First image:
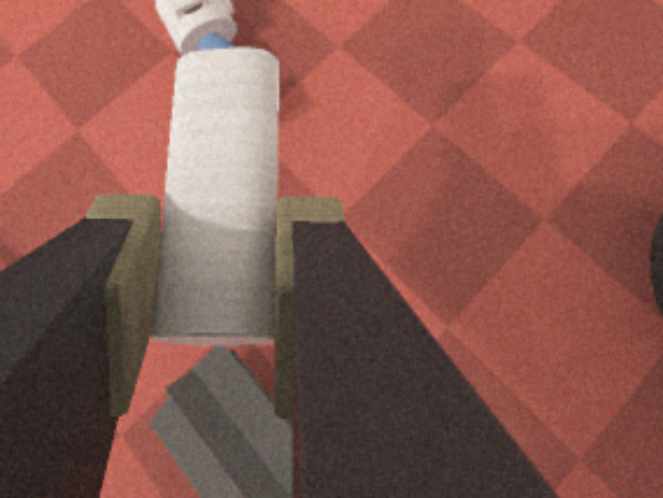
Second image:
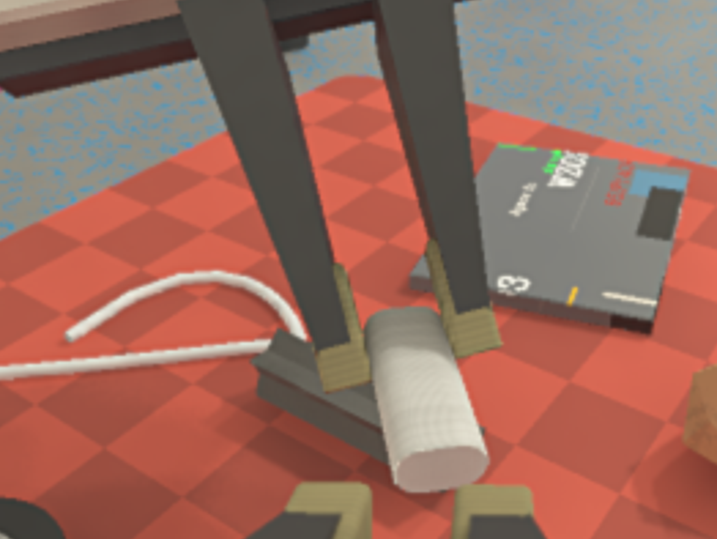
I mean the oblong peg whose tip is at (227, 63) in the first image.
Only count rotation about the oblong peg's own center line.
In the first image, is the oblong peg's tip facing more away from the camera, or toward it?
away
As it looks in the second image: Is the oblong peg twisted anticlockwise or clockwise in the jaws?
clockwise
